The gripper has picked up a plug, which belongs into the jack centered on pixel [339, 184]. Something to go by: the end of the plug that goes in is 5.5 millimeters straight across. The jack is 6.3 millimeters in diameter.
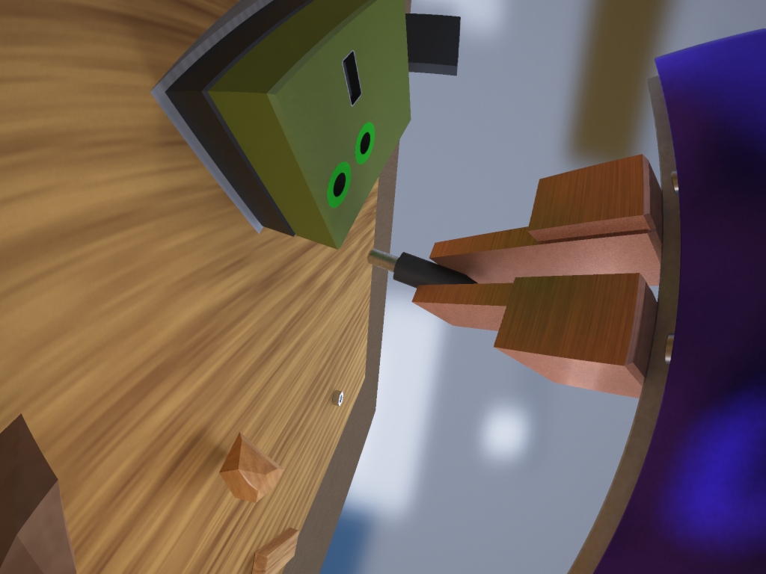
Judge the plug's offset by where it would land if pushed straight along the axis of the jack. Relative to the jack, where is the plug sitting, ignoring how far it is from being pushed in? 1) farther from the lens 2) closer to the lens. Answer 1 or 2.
1
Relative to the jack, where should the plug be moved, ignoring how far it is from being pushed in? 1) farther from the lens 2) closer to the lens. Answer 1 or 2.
2
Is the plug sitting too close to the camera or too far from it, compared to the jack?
Too far
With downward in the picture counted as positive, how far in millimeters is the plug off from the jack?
+16.7 mm
